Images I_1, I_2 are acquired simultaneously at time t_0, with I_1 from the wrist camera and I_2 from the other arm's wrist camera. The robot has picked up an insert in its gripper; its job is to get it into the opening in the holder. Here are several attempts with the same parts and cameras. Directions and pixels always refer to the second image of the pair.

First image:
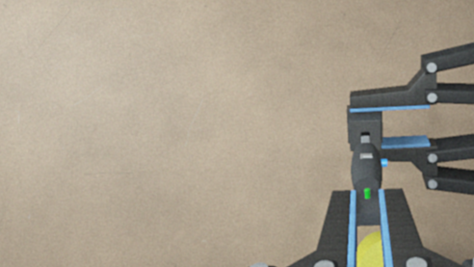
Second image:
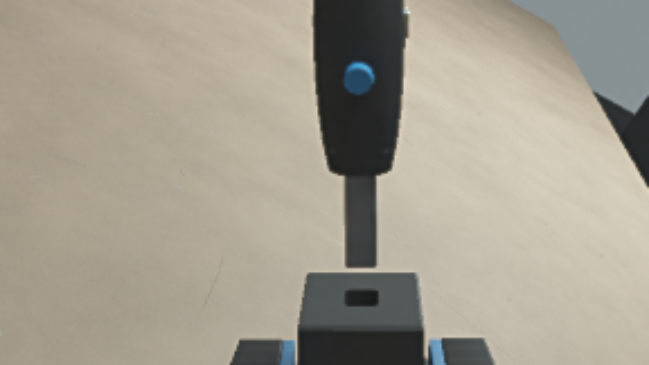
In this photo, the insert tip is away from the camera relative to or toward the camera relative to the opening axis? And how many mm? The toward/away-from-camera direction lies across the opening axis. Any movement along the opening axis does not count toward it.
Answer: 0.0 mm
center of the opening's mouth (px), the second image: (361, 297)

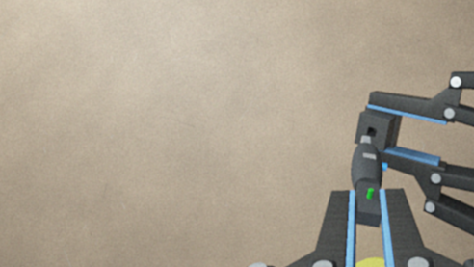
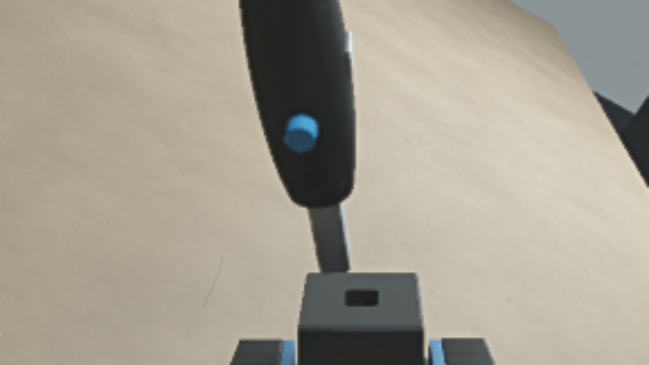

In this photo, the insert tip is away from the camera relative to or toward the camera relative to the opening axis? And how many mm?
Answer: 1.2 mm away
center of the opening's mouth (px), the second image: (361, 297)

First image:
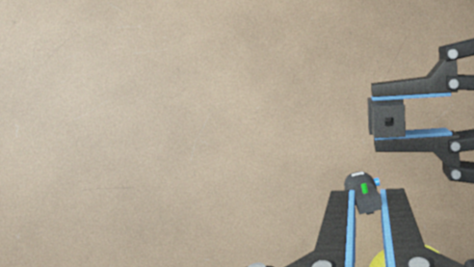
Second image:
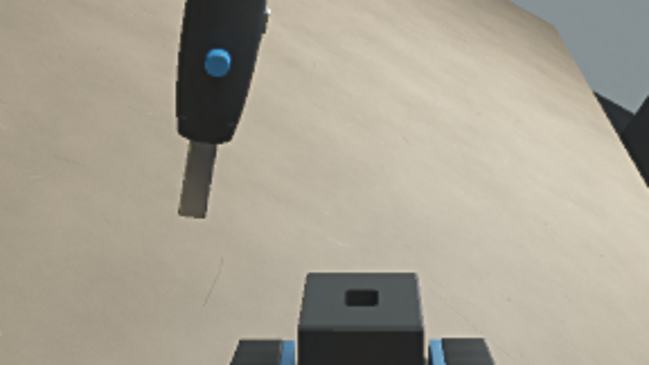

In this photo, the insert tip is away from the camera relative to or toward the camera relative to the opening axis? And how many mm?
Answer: 21.4 mm away
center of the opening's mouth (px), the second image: (361, 297)

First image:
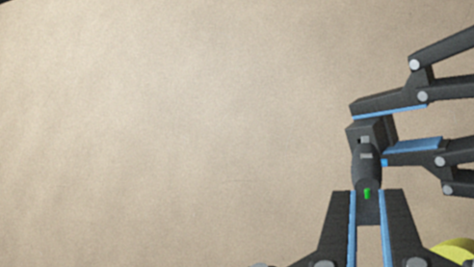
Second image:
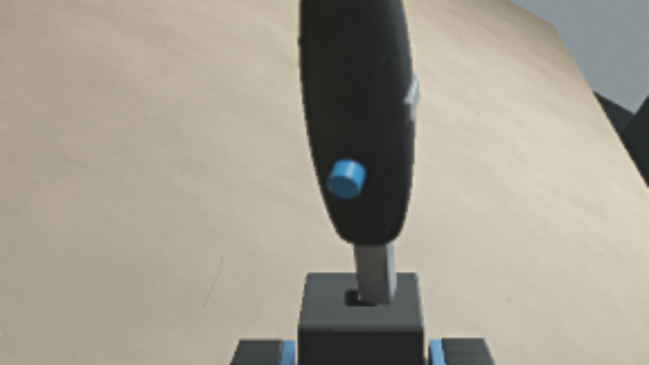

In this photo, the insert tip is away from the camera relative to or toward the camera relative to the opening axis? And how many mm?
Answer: 3.9 mm toward
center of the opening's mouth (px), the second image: (361, 297)

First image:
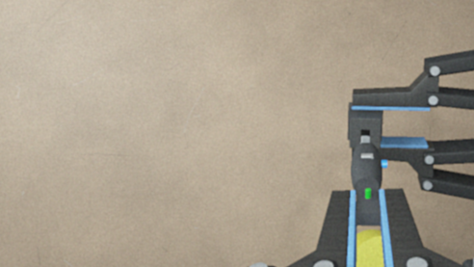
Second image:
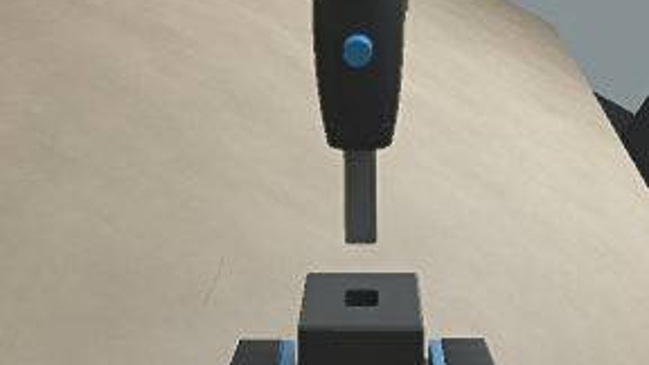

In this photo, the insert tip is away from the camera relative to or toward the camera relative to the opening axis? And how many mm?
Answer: 0.0 mm
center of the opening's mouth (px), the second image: (361, 297)
